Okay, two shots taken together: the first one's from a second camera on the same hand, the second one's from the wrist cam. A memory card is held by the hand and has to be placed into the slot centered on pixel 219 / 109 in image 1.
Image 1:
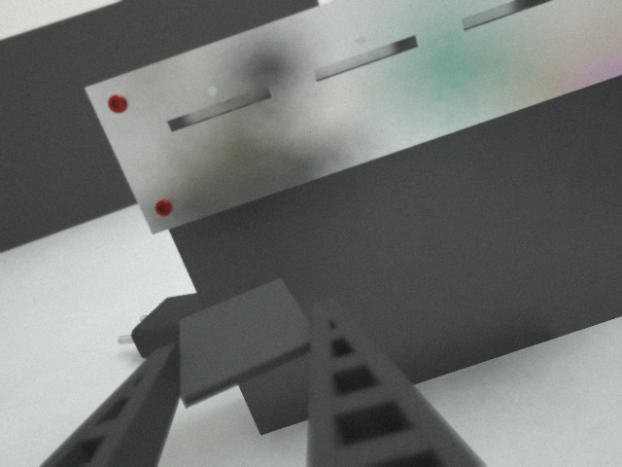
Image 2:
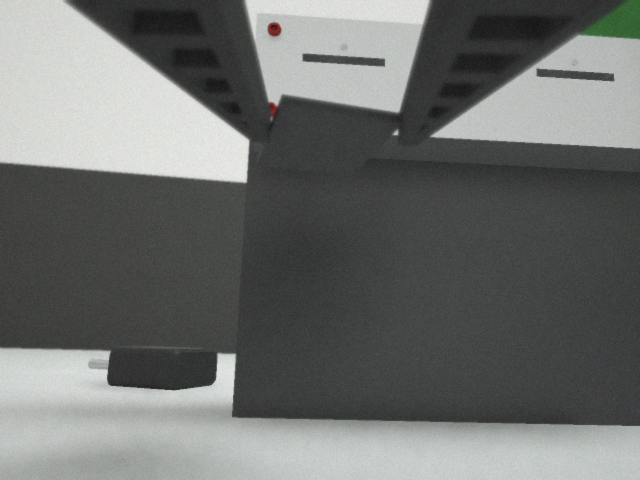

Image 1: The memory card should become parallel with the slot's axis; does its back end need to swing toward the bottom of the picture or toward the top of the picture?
down

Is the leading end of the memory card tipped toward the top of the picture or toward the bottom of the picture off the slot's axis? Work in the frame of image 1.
down

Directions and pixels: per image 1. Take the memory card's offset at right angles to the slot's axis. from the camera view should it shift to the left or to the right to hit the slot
to the left
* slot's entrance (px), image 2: (343, 60)
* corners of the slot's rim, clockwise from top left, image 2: (302, 53), (384, 58), (384, 66), (302, 61)
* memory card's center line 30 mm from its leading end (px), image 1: (252, 366)

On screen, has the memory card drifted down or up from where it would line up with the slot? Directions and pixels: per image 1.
Down

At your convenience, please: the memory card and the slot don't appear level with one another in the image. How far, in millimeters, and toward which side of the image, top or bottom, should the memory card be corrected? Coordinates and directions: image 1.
Toward the top, 41 mm
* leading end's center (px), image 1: (232, 302)
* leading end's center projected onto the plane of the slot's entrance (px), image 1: (237, 274)

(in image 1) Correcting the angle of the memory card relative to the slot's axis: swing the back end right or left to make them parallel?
left
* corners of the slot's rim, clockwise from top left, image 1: (166, 121), (267, 86), (271, 97), (171, 132)
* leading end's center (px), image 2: (305, 166)
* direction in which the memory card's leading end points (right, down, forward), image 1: [-0.26, -0.22, 0.94]
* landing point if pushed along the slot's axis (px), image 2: (303, 186)
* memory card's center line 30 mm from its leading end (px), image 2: (341, 113)
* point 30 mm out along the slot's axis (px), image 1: (201, 120)
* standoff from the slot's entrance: 16 mm

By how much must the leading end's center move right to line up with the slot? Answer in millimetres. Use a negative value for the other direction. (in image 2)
5

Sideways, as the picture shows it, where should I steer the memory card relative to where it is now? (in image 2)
Further right
